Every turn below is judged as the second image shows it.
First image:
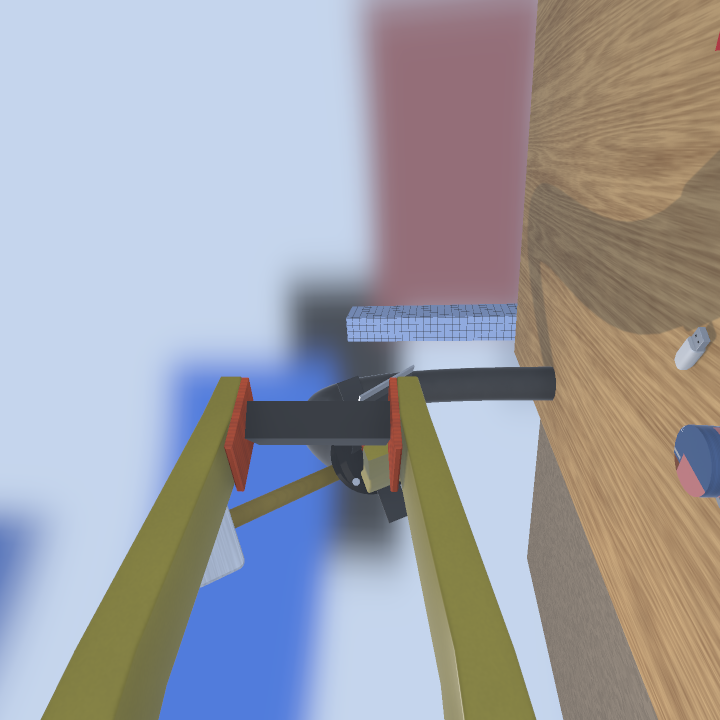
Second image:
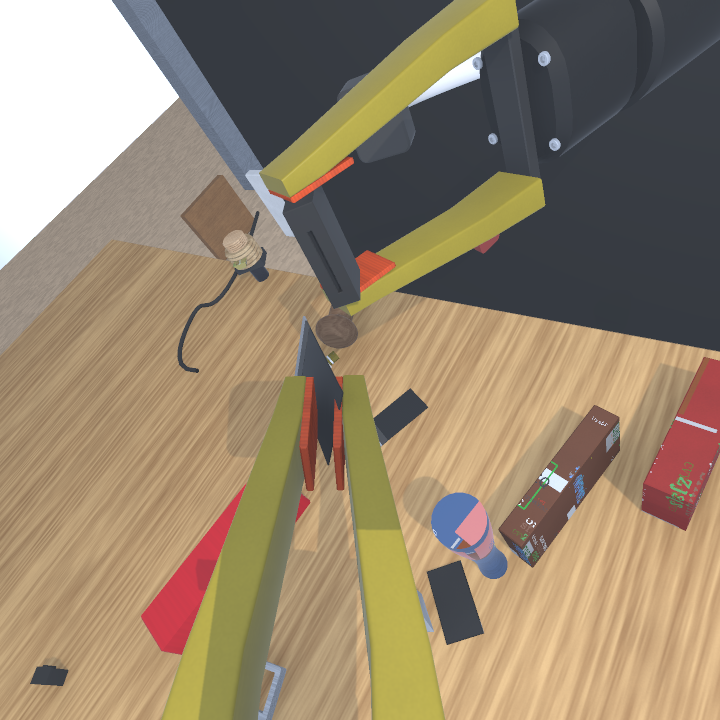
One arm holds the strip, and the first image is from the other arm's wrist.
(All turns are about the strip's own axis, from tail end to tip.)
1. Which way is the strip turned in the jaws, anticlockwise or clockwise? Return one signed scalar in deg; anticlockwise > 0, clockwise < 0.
-12
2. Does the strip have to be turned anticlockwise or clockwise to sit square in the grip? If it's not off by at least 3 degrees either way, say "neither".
anticlockwise
